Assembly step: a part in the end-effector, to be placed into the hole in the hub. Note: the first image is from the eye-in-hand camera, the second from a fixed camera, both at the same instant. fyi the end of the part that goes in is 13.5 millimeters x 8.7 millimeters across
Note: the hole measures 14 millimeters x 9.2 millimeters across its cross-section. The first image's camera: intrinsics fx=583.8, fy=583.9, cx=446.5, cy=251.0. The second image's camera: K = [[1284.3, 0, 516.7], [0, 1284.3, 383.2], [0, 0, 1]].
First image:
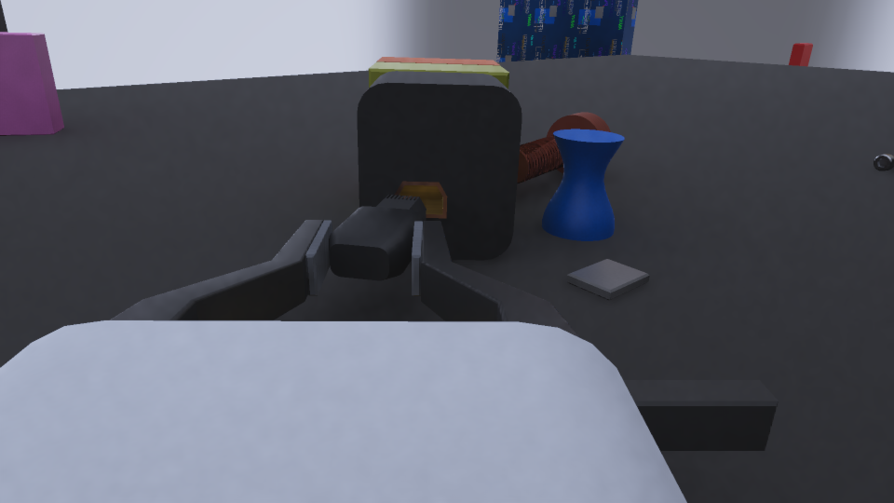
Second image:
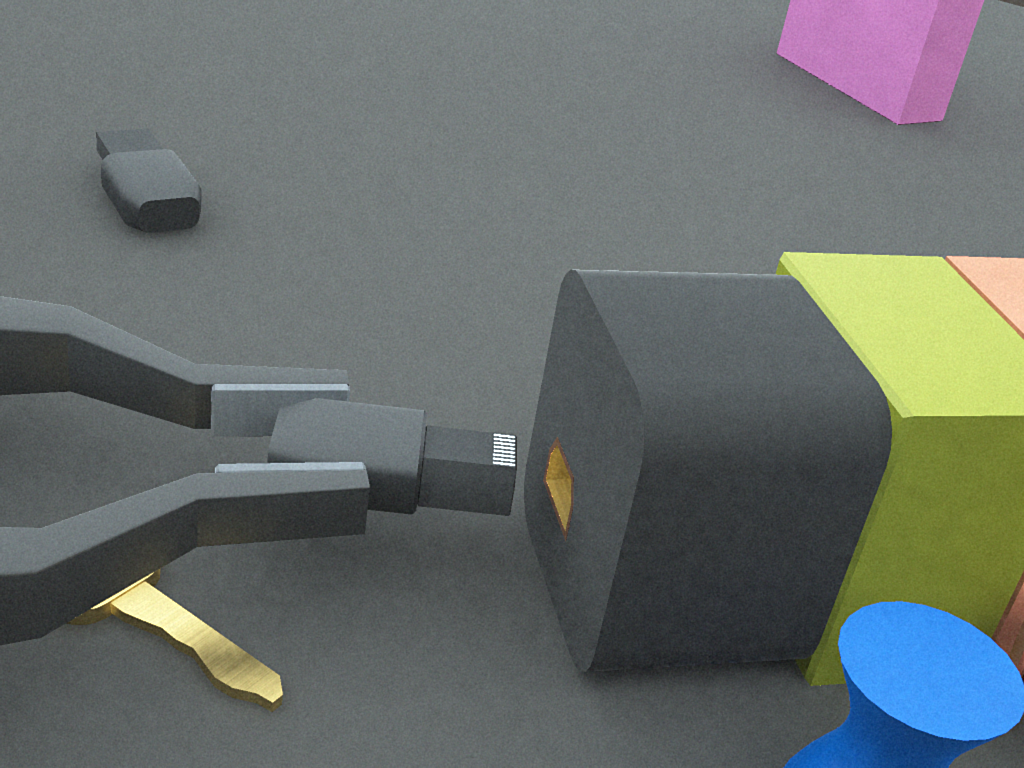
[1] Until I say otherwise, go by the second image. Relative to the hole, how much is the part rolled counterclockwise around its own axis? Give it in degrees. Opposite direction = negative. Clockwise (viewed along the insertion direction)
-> 0.8
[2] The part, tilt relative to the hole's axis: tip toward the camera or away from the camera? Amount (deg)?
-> 10.1 degrees toward
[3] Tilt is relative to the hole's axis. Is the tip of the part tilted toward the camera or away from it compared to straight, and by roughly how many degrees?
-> Toward the camera, 10.1°
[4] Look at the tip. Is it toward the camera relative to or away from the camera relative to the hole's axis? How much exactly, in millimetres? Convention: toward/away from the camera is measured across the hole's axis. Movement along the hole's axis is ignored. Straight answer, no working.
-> 4 mm away
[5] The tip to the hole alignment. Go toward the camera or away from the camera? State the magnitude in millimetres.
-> 4 mm toward
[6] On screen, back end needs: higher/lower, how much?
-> Lower, 7.3°
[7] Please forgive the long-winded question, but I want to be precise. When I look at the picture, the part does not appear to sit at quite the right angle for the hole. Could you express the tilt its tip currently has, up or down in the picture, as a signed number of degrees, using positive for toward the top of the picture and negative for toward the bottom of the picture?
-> -7.3°
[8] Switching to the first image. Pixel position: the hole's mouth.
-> [420, 199]
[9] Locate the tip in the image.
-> [404, 209]
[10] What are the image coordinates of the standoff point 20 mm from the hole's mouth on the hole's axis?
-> [419, 220]
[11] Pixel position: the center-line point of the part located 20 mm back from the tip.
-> [384, 232]
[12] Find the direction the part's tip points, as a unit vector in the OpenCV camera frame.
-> [0.19, -0.37, 0.91]
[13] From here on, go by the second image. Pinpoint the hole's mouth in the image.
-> [559, 483]
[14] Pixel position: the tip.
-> [513, 471]
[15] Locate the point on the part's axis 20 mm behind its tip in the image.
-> [397, 459]
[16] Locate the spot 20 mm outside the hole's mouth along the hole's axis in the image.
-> [444, 485]
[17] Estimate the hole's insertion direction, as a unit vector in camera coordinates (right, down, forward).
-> [0.97, 0.00, 0.26]
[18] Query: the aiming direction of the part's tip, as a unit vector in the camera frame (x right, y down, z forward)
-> [0.99, 0.11, 0.07]
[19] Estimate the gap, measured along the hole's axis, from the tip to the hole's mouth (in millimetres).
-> 7
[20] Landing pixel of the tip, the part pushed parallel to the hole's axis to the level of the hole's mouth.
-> [552, 471]
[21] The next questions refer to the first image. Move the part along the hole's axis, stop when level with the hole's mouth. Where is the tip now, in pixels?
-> [405, 202]
